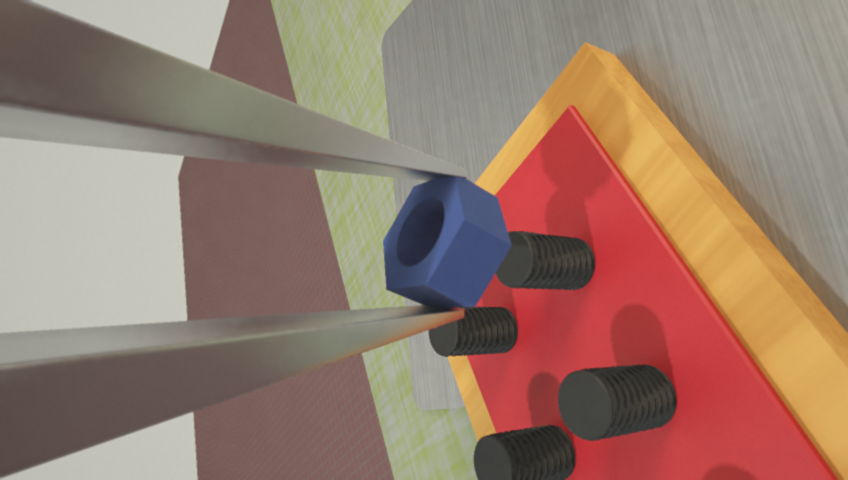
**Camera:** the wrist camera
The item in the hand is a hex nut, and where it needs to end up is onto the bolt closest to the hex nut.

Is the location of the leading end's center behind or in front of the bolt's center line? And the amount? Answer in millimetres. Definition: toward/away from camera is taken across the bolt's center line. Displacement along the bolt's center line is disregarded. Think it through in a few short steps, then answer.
Leading end at (465, 254), bolt at (511, 258)
Gap along the axis ≈ 30.0 mm
Pushed straight on, it lands at (539, 260)
Its miss has a component of 28.5 px toward the viewer
Scale that way ≈ 2.19 px/mm
Offset = 28.5 / 2.19 = 13.0 mm
Answer: 13.0 mm in front
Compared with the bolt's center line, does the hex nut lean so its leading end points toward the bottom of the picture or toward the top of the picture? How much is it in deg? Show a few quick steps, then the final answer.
Leading end at (465, 254)
10 mm back along its center line: (439, 241)
If it were straight, that would be at (437, 252)
The difference has a component of 11.0 px toward the top of the picture
At about 3.63 px/mm, that's 11.0 / 3.63 = 3.0 mm
Its back end leans asin(3.0 / 10) = 17° that way, so its leading end points toward the bottom of the picture
Answer: 17 degrees down
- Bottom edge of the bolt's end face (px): (509, 285)
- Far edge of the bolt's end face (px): (493, 257)
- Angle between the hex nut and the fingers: 22 degrees
